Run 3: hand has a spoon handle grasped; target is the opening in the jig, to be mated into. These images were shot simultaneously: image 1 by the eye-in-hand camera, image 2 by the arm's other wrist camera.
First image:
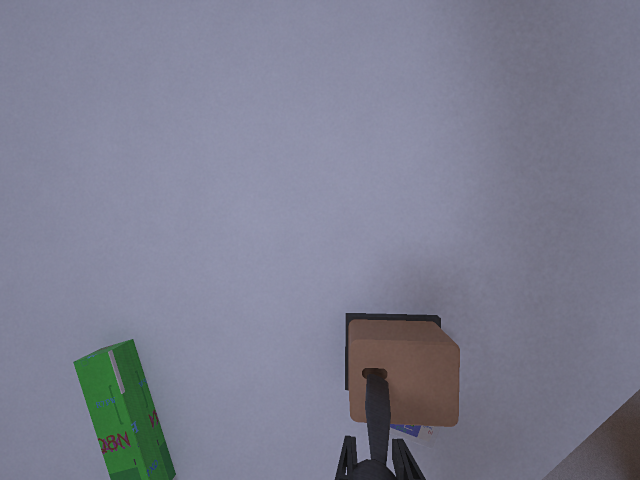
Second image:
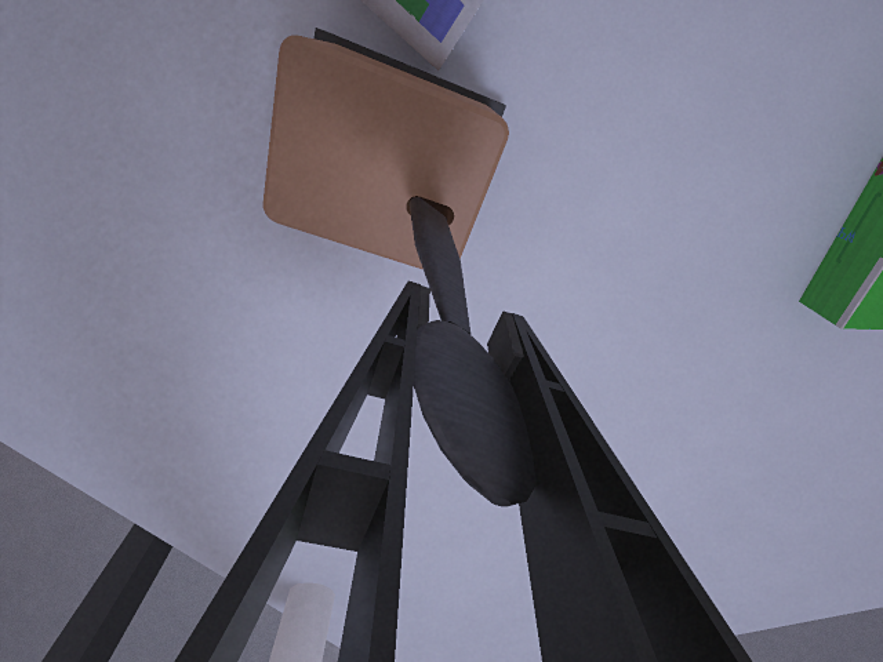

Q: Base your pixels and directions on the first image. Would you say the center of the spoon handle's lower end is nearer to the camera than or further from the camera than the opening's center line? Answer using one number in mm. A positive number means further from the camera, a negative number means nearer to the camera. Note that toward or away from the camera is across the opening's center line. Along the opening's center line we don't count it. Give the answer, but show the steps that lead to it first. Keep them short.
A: The first image: leading end at [377, 378], opening at [374, 373]
The second image: leading end at [427, 209], opening at [430, 211]
Let g be the gap along the axis, d the offset away from the first image's camera, and s the offset to the right in the first image
s ≈ 1.2 mm
In the first image it looks 3.2 mm out along the axis: 0.45 g + 0.89 d = 3.2
In the second image it looks -0.8 mm out along the axis: 0.29 g - 0.96 d = -0.8
Solving: g = 3.4 mm, d = 1.9 mm
Answer: +1.9

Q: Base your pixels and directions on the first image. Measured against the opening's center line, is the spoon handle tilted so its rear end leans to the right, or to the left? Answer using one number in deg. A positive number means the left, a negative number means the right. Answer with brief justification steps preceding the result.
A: Leading end at [377, 378]
50 mm back along its center line: [378, 420]
If it were straight, that would be at [388, 421]
The difference has a component of 9.8 px to the left
At about 1.74 px/mm, that's 9.8 / 1.74 = 5.6 mm
Its rear end leans asin(5.6 / 50) = 6° that way, so its leading end points to the right
Answer: +6

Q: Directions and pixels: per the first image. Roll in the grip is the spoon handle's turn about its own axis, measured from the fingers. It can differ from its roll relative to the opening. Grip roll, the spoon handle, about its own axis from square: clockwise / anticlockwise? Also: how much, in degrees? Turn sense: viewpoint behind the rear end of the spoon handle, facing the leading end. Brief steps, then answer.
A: Across its leading end, its midline runs from [371, 375] to [383, 380]
Square in the fingers, that would run from [370, 377] to [384, 378]
So it's rolled about 19° clockwise
Answer: Clockwise, 19°

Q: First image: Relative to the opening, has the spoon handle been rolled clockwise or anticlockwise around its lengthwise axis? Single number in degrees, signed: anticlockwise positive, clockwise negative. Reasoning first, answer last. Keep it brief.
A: Across its leading end, its midline runs from [371, 375] to [383, 380]
Matched to the opening, that would run from [370, 377] to [384, 378]
So it's rolled about 19° clockwise
Answer: -19

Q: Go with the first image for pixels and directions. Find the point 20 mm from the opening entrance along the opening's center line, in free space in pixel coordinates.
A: [378, 387]

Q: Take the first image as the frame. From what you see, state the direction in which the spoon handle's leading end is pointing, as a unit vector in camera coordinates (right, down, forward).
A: [0.19, -0.03, 0.98]

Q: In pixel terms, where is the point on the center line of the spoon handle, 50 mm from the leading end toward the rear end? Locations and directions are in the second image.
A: [441, 267]

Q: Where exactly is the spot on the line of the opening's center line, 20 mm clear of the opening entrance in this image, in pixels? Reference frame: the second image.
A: [429, 228]

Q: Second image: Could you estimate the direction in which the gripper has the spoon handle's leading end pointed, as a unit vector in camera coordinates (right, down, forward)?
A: [-0.11, -0.57, 0.81]

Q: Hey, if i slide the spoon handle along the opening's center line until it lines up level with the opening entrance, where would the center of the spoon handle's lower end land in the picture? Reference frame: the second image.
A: [427, 206]

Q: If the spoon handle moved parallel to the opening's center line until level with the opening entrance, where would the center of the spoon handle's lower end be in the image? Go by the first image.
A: [376, 375]

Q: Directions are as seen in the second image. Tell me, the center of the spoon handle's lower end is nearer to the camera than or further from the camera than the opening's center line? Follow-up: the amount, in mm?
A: Nearer, 1.8 mm

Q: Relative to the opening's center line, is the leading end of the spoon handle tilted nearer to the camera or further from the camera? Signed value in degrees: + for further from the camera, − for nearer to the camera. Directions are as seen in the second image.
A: -1

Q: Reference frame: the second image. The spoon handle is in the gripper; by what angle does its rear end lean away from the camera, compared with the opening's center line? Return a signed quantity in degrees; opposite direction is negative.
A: +1
